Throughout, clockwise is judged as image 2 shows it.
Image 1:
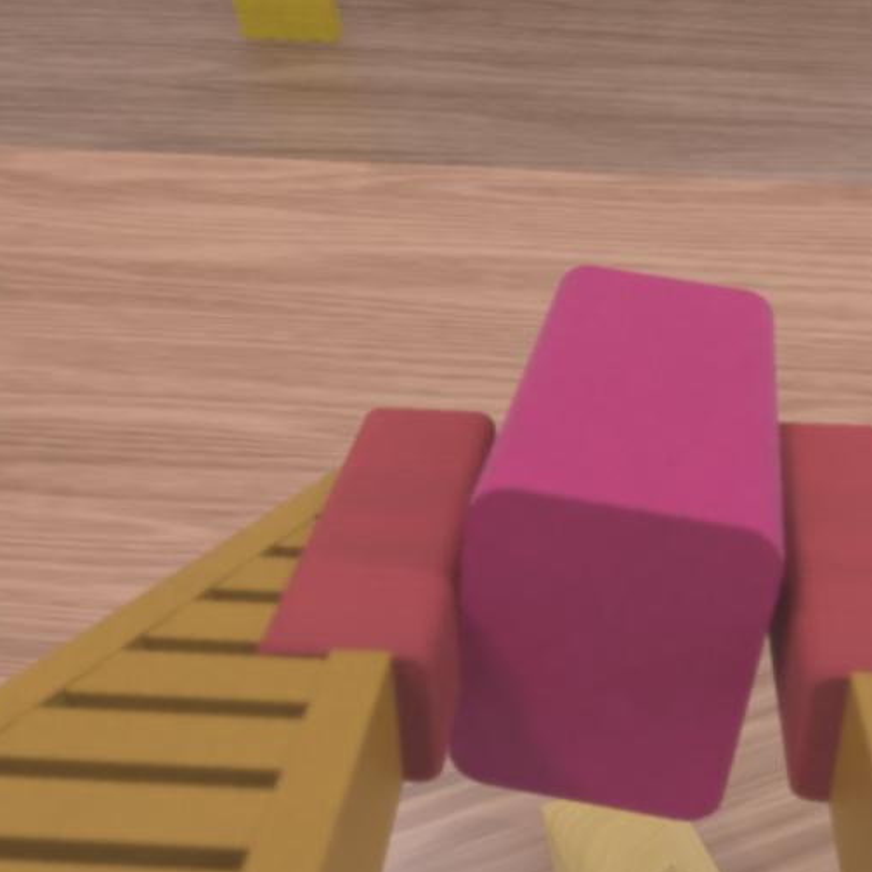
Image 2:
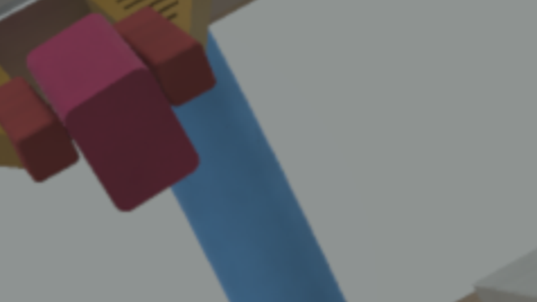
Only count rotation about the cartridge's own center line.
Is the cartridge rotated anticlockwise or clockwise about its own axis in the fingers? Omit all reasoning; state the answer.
Anticlockwise
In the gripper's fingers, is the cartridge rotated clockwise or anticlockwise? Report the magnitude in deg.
6° anticlockwise
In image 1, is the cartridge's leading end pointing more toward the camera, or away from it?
Away
